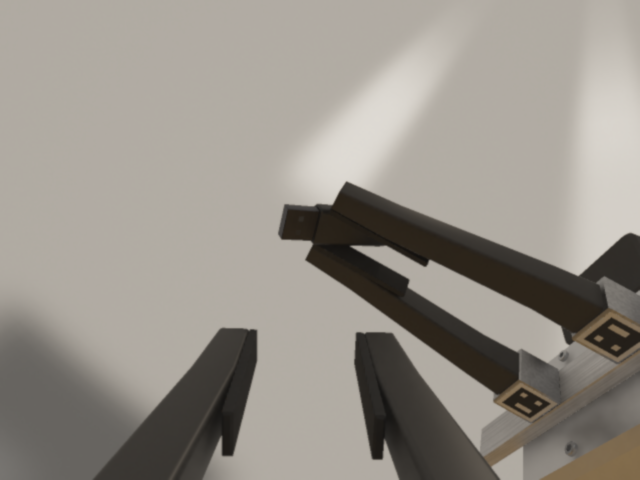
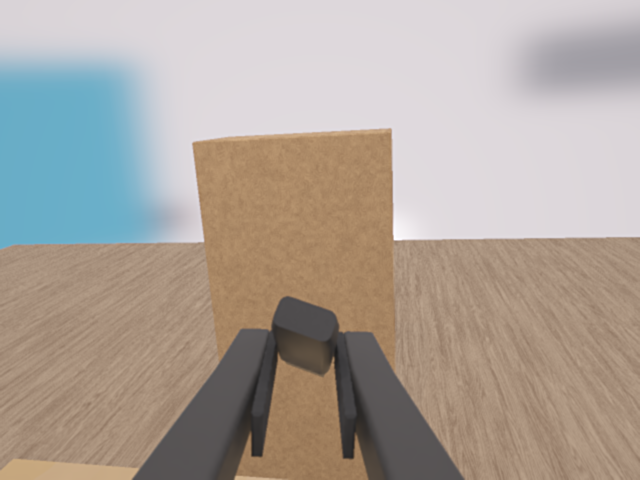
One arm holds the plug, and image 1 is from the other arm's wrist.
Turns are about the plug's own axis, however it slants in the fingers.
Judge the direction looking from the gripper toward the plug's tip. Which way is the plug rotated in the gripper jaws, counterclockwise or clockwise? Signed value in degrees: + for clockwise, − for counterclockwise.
19
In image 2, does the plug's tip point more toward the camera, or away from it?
Away
